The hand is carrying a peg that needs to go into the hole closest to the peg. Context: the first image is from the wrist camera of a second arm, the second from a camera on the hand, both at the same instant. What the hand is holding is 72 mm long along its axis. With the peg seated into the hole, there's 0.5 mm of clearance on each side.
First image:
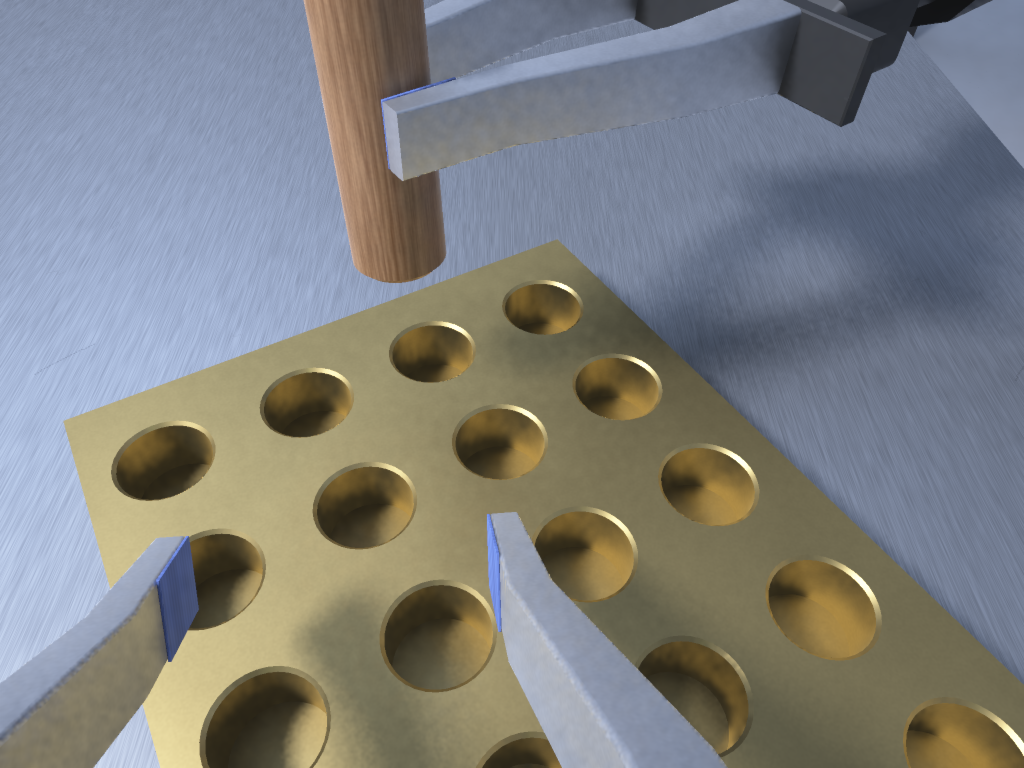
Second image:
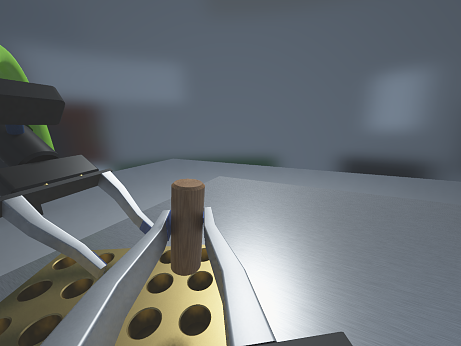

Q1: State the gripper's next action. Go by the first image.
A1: Tilt the peg's rear end 6° nearer to the camera, pivoting on its bottom. Shift the peg 6 mm to the right and 9 mm further from the camera. Then push it straight in.
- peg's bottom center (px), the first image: [400, 260]
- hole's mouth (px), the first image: [432, 350]
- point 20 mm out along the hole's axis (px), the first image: [428, 302]
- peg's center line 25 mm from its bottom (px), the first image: [388, 171]
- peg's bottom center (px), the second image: [186, 266]
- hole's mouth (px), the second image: [195, 318]
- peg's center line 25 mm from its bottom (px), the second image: [186, 239]
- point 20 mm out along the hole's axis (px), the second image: [193, 299]
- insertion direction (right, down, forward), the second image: [0.02, 0.97, 0.24]
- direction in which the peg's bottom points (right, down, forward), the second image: [-0.08, 0.96, 0.25]
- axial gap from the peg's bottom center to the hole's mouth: 43 mm
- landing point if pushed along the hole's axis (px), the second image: [189, 308]
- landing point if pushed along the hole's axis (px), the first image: [413, 374]
